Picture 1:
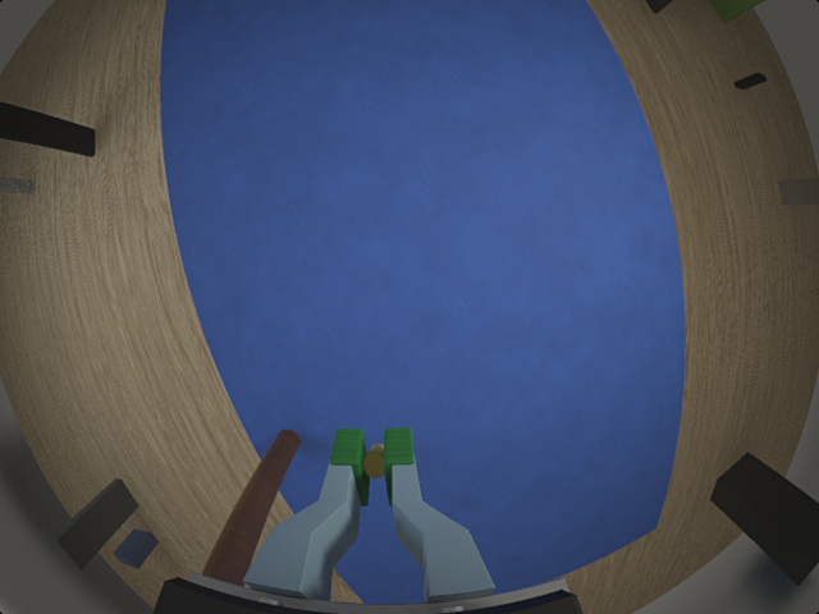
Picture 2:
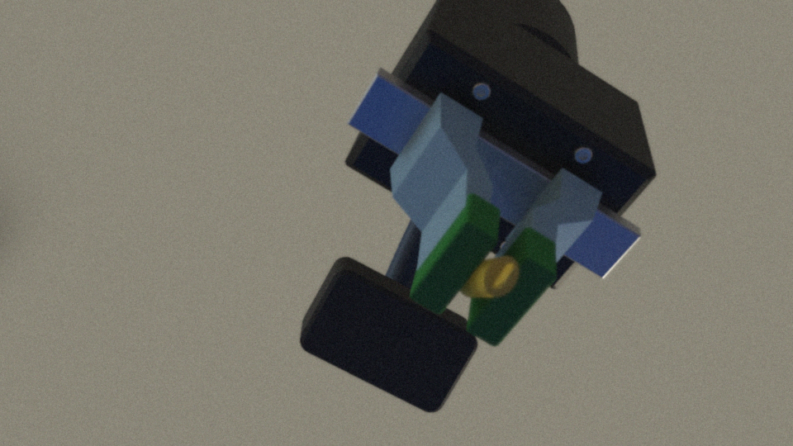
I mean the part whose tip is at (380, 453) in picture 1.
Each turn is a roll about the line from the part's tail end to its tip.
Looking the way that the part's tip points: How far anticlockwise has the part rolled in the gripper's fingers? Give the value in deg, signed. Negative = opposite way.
4.9
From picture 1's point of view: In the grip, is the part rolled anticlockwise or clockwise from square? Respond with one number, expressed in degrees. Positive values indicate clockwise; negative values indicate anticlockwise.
-4.9
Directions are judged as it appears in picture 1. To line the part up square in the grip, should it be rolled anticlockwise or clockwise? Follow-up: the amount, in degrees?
4.9 deg clockwise
